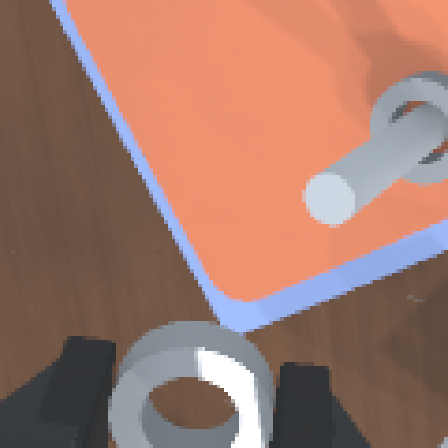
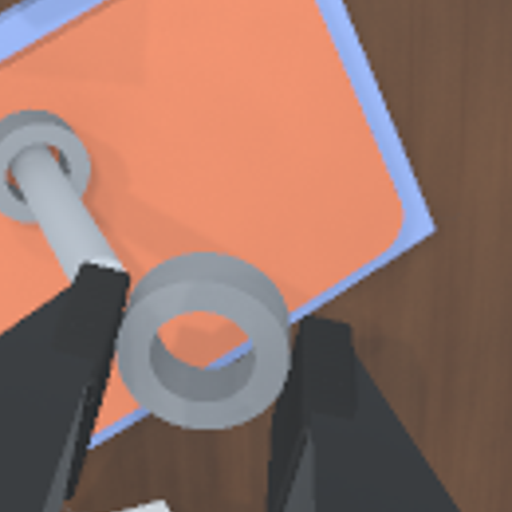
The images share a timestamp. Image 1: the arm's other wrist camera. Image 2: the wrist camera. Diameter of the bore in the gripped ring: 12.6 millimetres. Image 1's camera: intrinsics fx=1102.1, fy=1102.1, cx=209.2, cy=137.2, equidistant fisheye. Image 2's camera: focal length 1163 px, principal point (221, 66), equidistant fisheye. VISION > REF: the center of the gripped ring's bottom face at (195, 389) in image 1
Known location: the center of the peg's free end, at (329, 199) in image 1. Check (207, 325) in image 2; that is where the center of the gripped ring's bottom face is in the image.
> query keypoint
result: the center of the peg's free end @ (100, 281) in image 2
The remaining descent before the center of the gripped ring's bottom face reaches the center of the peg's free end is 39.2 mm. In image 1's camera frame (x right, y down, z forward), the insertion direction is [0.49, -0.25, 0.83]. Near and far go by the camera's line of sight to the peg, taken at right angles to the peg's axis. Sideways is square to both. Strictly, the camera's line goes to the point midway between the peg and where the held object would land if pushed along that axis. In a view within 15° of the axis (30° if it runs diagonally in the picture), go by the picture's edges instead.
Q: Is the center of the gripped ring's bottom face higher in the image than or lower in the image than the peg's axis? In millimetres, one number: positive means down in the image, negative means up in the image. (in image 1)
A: 9.3
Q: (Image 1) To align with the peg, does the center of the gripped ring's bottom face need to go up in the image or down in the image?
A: up
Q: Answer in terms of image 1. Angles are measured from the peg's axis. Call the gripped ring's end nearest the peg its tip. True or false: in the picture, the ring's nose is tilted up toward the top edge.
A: True
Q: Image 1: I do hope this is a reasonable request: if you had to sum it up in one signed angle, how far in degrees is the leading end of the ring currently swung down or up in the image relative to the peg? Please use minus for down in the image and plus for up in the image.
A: +18°
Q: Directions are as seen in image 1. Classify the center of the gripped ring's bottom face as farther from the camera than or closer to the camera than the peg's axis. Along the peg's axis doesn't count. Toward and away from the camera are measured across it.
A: farther
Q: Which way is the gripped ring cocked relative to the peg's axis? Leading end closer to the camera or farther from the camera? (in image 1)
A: farther
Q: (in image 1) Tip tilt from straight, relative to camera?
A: 19° away from the camera.
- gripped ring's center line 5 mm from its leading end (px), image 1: (192, 408)
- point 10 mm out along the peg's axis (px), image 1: (302, 219)
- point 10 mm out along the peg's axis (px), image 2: (118, 312)
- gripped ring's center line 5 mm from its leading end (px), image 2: (204, 345)
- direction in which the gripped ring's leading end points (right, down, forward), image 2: [0.07, -0.28, 0.96]
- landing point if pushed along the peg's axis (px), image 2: (116, 197)
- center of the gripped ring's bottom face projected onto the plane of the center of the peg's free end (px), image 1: (318, 283)
